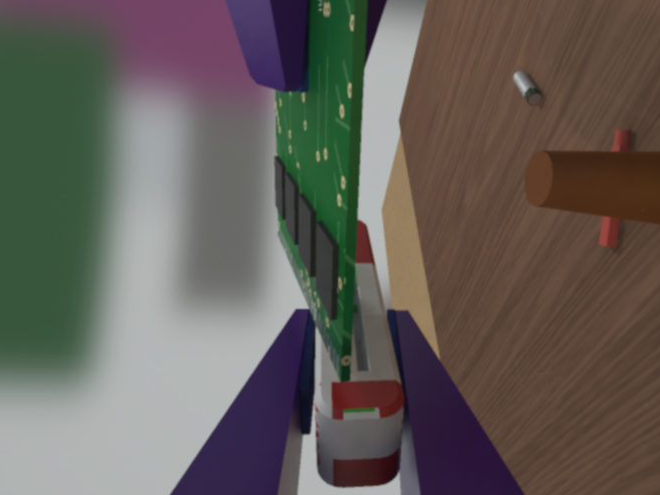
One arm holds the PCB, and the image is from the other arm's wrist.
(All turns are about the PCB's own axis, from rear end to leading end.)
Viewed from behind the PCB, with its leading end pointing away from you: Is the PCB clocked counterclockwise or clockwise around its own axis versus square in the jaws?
Clockwise

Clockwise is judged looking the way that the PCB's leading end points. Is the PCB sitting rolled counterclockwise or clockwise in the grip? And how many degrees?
Clockwise, 16°

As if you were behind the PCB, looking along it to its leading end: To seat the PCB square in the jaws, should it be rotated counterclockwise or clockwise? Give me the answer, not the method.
Counterclockwise

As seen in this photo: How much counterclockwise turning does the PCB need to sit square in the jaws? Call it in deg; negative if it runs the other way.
16
